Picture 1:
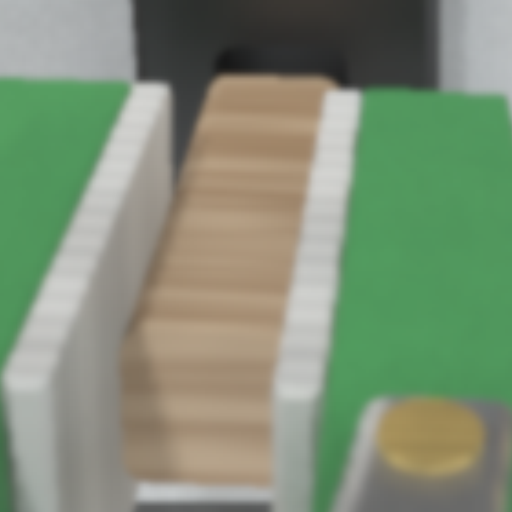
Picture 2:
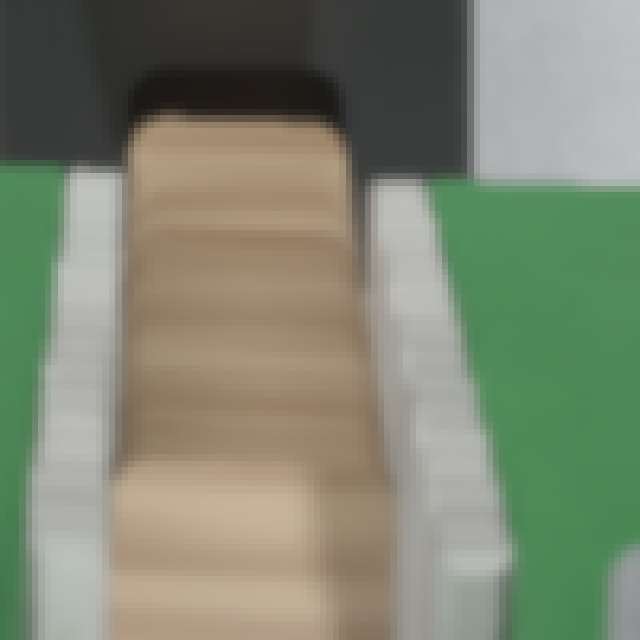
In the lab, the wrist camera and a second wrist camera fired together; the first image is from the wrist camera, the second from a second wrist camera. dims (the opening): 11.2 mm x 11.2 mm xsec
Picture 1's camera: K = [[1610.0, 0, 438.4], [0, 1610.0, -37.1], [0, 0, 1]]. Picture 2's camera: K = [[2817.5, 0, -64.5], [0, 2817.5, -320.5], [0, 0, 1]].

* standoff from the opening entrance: 6.3 mm
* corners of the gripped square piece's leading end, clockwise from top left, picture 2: [133, 118], [344, 125], [338, 323], [130, 315]
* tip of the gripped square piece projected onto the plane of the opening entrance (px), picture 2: [234, 177]
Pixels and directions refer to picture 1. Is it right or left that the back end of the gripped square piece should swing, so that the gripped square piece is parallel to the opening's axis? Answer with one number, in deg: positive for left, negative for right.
0
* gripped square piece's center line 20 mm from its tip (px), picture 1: [245, 261]
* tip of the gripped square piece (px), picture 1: [275, 137]
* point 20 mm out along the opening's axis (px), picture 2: [243, 324]
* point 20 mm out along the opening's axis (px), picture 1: [254, 223]
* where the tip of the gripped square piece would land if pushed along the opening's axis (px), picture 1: [283, 105]
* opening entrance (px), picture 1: [282, 108]
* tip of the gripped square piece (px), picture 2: [236, 221]
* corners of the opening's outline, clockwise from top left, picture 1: [212, 46], [347, 46], [350, 168], [218, 168]
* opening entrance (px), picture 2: [236, 172]
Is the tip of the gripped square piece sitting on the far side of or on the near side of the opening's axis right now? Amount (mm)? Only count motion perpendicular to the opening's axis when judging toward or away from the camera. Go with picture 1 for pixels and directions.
0.3 mm to the near side
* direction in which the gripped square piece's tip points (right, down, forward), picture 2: [0.09, -0.18, 0.98]
